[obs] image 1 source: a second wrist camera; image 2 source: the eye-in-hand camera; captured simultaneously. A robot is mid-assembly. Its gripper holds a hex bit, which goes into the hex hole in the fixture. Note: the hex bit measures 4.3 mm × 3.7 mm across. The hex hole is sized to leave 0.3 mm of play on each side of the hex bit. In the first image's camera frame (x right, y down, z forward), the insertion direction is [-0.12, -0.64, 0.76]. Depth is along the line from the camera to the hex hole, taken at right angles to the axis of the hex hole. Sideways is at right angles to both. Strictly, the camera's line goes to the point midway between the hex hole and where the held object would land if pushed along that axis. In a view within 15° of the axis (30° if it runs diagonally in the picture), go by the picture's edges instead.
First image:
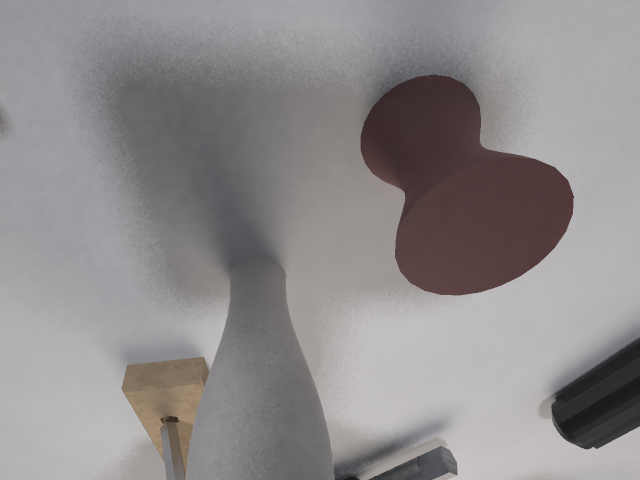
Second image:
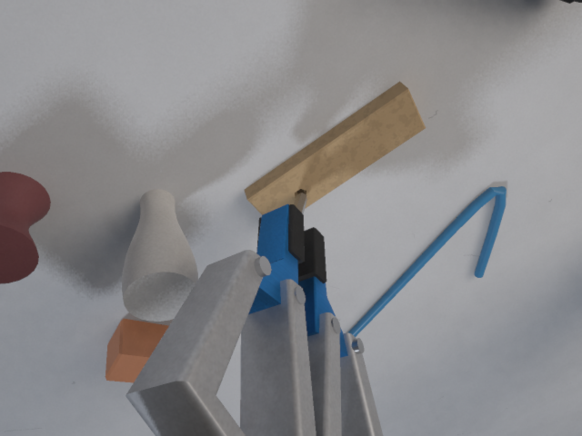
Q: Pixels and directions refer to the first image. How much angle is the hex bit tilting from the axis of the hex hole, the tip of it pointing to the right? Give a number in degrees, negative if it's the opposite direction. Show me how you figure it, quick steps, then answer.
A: Tip at (168, 427)
10 mm back along its center line: (173, 457)
If it were straight, that would be at (162, 469)
The difference has a component of 9.0 px to the right
At about 4.44 px/mm, that's 9.0 / 4.44 = 2.0 mm
Its rear end leans asin(2.0 / 10) = 12° that way, so its tip points to the left
Final answer: -12
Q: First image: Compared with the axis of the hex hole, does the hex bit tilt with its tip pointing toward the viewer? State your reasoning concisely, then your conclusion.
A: If it were straight, the hex bit would be seen about 64° from end-on
It's seen about 42° from end-on
Its rear end leans 64 - 42 = 22° toward the viewer, so its tip points away from the viewer
Final answer: no
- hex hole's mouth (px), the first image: (169, 420)
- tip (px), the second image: (302, 197)
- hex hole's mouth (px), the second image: (300, 194)
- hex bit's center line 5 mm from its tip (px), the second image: (299, 204)
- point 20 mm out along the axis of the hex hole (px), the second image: (317, 229)
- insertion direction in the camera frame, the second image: [-0.26, -0.61, 0.75]
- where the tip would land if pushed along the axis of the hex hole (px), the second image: (300, 194)
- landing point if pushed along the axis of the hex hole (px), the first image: (169, 420)
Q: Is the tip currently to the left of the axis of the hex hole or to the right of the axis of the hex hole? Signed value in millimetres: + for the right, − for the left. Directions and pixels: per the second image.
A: 0.0
